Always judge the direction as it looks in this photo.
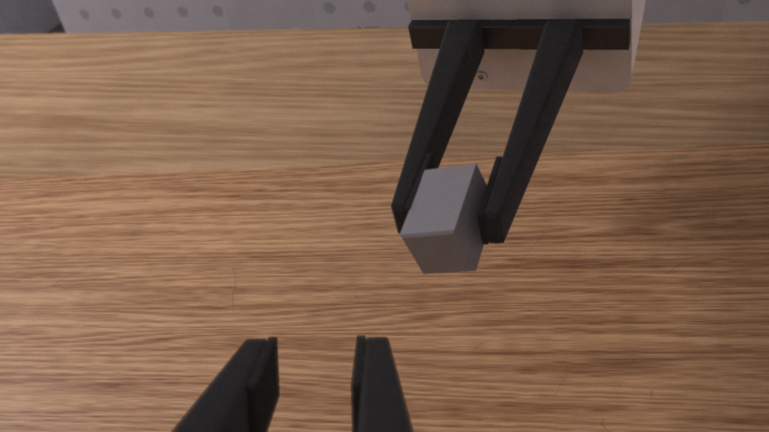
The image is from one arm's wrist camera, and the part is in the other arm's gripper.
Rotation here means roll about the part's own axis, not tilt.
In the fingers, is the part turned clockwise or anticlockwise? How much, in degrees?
Anticlockwise, 13 deg
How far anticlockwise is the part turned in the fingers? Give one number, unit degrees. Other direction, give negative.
13
